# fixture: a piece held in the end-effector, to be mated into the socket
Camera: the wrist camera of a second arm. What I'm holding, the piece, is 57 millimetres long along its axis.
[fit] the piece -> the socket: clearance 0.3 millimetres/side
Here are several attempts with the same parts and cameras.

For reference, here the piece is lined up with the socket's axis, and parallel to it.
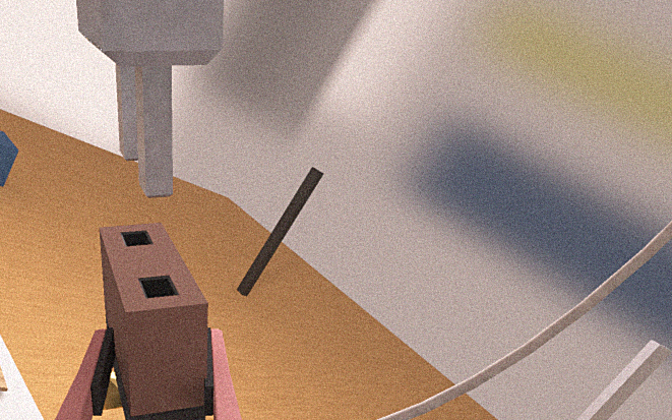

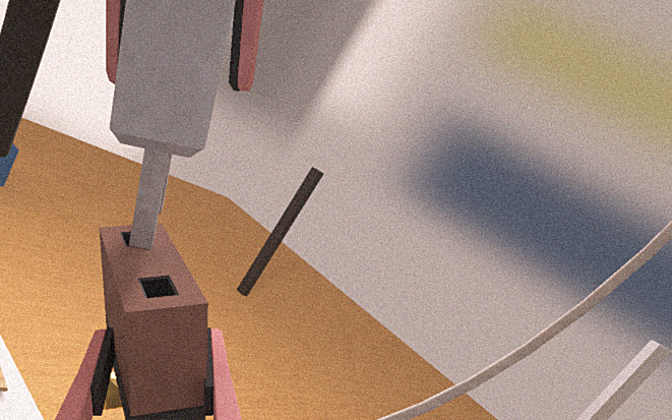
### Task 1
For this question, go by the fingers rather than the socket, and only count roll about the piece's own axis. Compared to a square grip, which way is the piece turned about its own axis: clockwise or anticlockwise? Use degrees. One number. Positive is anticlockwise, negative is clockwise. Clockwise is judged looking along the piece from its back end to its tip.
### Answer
10
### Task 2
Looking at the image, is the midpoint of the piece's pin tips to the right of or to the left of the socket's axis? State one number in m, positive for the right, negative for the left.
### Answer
0.000
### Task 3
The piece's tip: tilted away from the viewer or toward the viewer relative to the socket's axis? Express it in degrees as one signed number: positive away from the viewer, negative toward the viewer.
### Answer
-1
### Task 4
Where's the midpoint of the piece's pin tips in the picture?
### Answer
(147, 225)
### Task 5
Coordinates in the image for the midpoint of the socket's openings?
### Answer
(146, 260)

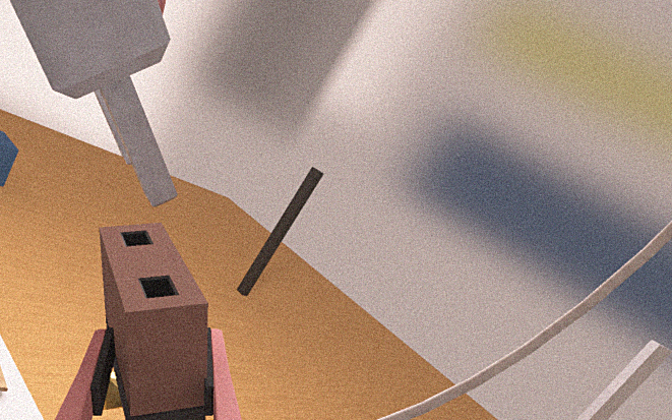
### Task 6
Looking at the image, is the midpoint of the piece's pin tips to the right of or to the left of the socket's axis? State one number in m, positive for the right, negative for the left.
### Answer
0.001
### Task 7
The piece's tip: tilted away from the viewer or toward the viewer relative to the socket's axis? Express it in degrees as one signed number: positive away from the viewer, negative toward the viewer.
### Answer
5
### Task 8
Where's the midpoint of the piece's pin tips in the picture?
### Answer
(147, 175)
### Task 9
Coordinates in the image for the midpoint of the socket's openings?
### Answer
(146, 260)

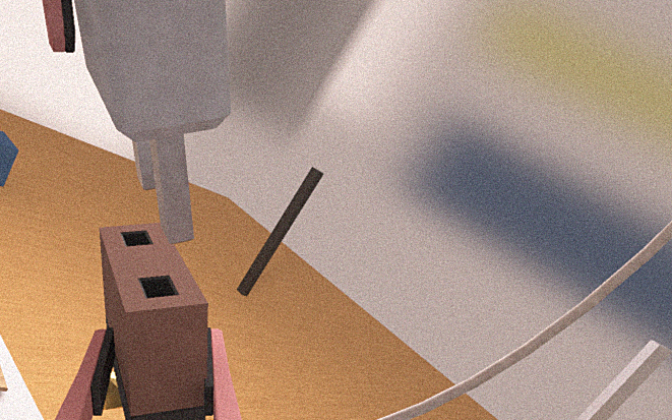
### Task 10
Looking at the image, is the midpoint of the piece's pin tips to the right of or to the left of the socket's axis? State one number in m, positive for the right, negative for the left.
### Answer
0.003
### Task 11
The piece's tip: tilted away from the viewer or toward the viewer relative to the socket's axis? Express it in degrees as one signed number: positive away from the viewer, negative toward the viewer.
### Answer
6
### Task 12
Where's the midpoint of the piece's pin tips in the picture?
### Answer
(163, 207)
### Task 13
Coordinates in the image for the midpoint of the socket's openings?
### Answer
(146, 260)

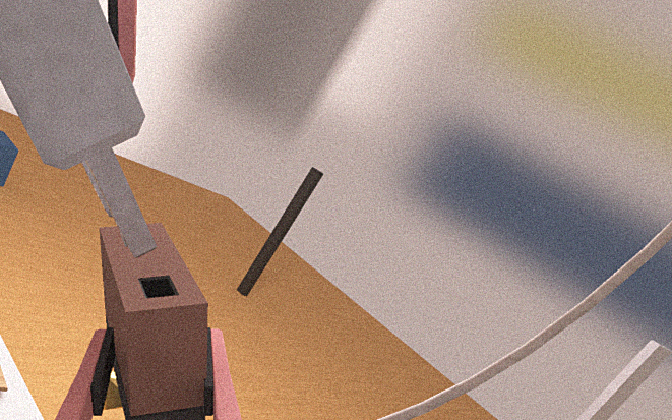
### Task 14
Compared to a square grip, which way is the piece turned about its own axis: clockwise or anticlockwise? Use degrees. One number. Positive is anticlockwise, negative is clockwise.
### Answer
16
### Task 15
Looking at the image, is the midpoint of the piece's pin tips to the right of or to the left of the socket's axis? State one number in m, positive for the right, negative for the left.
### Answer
-0.003
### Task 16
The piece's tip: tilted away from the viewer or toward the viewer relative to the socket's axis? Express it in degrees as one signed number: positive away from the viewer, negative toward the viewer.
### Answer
3
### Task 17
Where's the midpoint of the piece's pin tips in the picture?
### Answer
(128, 227)
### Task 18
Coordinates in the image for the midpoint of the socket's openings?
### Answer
(146, 260)

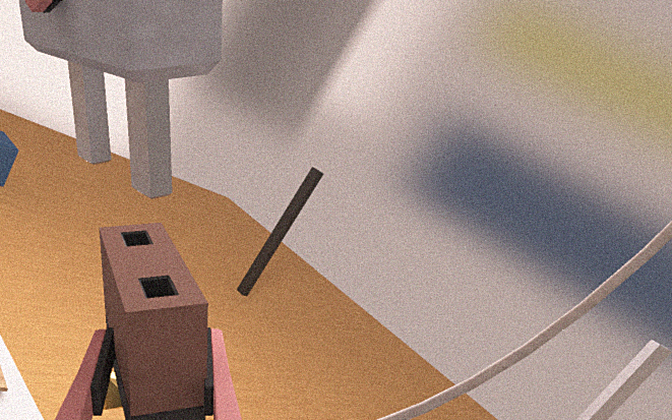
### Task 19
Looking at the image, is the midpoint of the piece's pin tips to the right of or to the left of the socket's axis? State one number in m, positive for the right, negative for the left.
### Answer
-0.004
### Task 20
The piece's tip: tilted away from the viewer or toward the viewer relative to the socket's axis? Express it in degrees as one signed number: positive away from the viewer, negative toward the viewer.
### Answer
2
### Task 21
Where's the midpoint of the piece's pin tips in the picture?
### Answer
(121, 175)
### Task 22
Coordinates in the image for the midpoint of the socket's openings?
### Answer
(146, 260)
